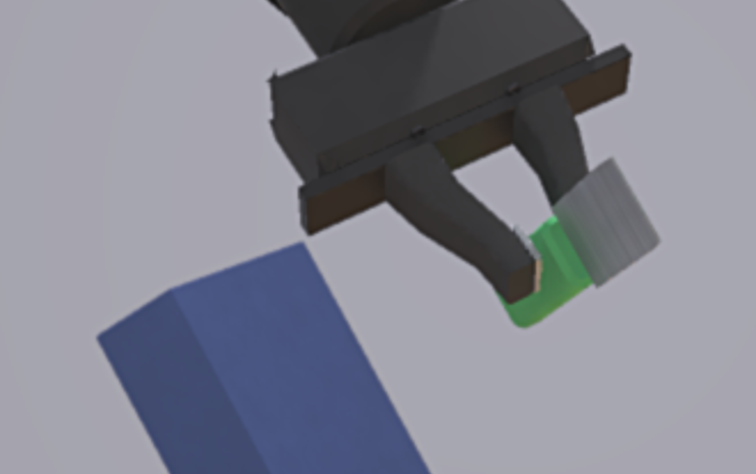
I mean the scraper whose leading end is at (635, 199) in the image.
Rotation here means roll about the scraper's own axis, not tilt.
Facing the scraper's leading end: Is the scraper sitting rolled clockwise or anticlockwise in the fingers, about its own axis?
anticlockwise
